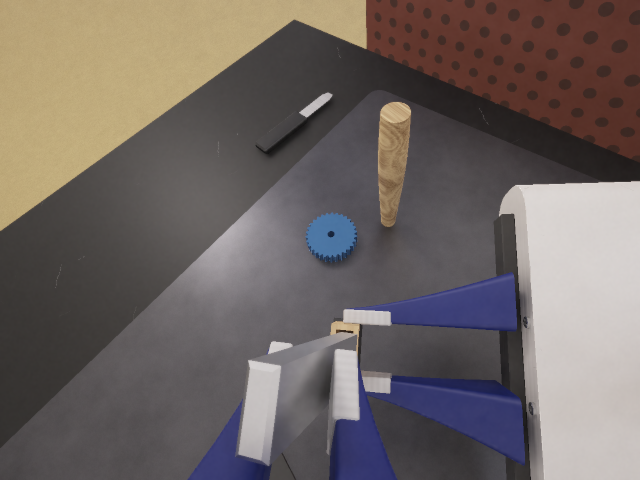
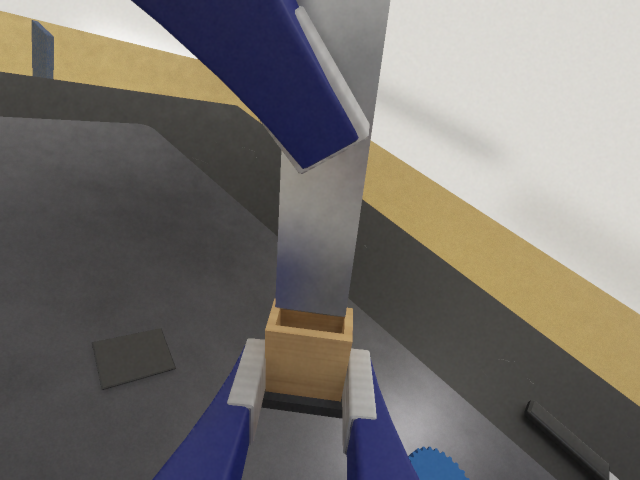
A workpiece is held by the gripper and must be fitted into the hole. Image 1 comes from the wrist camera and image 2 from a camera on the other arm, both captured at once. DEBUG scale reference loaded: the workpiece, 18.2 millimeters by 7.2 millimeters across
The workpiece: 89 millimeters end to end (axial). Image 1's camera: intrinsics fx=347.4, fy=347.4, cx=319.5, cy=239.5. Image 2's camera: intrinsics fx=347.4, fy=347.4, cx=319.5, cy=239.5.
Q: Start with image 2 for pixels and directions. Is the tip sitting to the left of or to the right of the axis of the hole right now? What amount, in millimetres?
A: 0.2 mm left
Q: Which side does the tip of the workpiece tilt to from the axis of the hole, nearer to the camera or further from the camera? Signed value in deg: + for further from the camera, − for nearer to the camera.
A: -9
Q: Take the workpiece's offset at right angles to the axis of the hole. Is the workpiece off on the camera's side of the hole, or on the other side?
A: the camera's side
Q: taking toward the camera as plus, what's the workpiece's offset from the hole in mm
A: +2.5 mm
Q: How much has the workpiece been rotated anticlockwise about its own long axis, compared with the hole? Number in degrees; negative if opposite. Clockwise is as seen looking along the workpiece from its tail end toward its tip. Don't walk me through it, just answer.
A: -2
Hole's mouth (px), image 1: (343, 351)
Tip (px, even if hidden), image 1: (348, 354)
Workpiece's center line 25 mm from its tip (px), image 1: (334, 362)
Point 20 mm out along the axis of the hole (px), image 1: (340, 357)
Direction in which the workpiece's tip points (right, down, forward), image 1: [0.28, 0.18, 0.94]
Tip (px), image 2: (311, 307)
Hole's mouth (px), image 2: (311, 318)
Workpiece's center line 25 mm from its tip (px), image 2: (319, 220)
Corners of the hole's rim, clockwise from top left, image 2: (280, 304), (344, 313), (344, 333), (275, 325)
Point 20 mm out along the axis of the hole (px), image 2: (316, 262)
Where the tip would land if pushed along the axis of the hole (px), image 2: (309, 325)
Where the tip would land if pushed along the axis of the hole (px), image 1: (348, 352)
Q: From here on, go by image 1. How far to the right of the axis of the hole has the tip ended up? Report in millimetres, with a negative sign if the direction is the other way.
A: 2.5
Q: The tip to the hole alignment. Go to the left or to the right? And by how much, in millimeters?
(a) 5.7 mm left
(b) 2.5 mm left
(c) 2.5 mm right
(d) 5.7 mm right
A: b
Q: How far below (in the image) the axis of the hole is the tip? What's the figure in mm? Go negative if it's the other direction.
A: 0.3
